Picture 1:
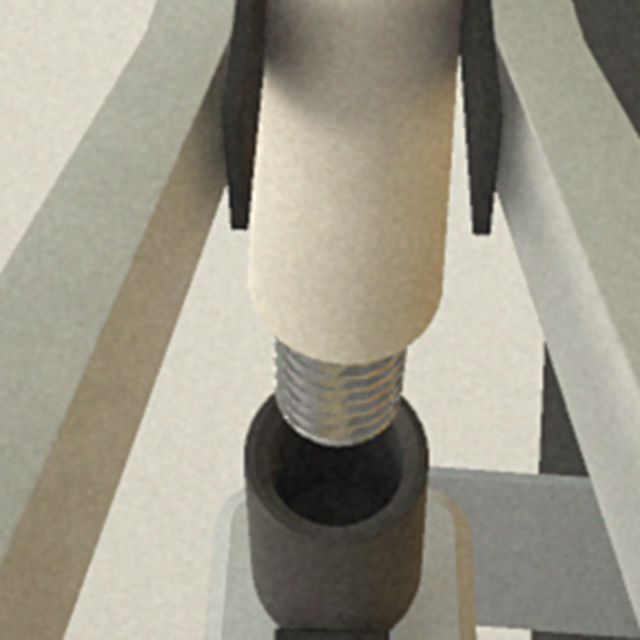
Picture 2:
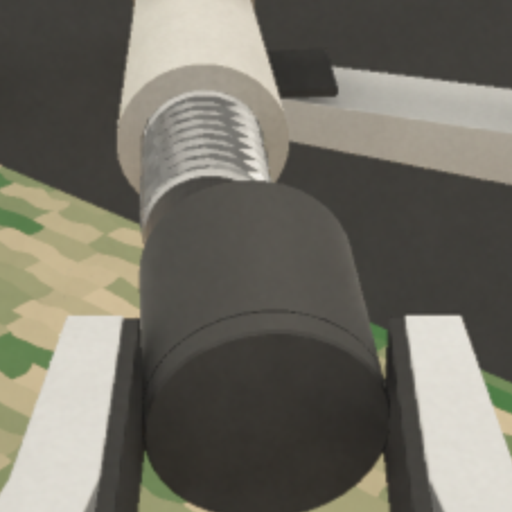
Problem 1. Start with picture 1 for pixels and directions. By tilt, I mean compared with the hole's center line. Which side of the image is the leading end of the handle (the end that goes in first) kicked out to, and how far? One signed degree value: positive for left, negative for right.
2.2°
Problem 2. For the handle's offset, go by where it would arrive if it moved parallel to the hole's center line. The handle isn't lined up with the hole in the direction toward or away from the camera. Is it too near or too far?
Too far
